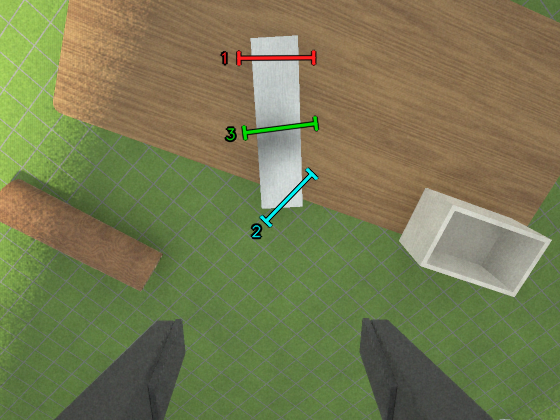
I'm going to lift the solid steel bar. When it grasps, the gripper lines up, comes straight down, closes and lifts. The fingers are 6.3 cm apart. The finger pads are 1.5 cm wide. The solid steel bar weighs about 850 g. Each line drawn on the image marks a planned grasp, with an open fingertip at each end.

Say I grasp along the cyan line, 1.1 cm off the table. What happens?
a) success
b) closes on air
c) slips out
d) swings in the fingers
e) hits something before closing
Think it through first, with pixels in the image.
Open fingertips: (265, 221) and (311, 173)
Way in: clear.
The fingers overlap it by 0.9 cm from their tips.
They meet a corner or a slope.
That's too steep for friction to hold.
Answer: c
